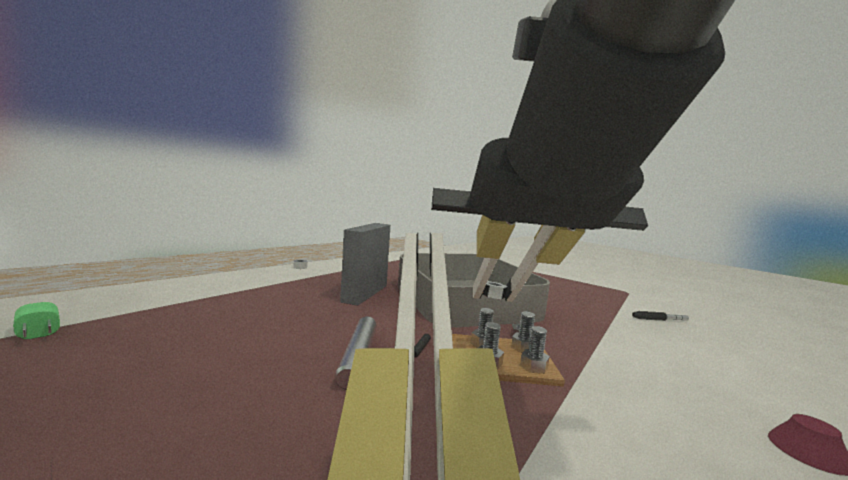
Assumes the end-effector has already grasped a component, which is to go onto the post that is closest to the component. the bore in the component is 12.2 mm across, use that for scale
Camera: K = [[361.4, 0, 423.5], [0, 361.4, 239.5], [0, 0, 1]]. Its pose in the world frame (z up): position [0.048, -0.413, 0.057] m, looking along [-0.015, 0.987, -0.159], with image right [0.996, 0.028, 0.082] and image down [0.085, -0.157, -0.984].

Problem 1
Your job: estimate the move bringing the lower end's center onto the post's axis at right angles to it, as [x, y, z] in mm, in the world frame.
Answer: [-2.7, 2.7, 0.0]
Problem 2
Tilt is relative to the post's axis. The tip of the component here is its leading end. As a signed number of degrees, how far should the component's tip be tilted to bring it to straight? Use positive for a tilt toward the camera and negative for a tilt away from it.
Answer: -5°
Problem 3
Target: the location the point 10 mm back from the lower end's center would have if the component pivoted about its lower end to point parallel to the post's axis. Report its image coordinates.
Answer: (493, 284)
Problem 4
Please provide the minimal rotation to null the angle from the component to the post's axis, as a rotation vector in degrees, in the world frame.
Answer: [4, -5, 0]
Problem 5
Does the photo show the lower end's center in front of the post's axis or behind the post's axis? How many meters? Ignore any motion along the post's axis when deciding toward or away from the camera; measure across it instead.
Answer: Can't tell exactly from this view: somewhere between 0.009 m in front and 0.003 m behind. A closer look or another angle would help.
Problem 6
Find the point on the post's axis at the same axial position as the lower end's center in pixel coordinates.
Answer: (488, 294)
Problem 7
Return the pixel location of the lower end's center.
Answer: (492, 295)
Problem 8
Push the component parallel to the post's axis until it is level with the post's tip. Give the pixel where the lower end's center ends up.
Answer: (490, 311)
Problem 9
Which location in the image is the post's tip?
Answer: (487, 310)
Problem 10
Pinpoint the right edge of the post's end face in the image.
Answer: (493, 311)
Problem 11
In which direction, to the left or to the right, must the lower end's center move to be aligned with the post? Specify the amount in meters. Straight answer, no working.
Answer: 0.003 m left
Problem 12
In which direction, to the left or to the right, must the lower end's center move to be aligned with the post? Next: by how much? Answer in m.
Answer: 0.003 m left
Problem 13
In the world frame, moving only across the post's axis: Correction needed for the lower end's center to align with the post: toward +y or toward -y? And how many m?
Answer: Hard to tell from this view: probably between 0.003 m -y and 0.007 m +y. A closer look or another angle would help.
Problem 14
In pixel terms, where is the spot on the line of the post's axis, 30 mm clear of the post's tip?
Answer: (490, 276)
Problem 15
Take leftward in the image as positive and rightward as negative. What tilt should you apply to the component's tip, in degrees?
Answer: -4°
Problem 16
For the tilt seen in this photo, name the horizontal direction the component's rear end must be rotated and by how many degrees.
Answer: Left, 4°
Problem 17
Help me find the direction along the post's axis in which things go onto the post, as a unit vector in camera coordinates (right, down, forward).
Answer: [-0.08, 0.98, 0.16]
